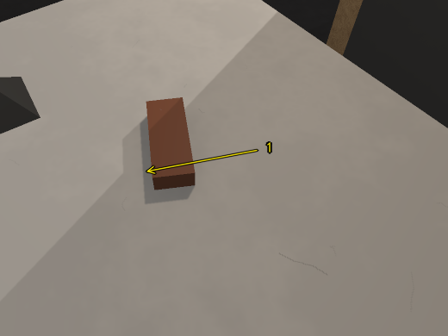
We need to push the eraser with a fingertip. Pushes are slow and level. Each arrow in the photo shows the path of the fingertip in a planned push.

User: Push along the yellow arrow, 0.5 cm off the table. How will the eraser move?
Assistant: It slides, and turns clockwise by about 55° (seen from above).
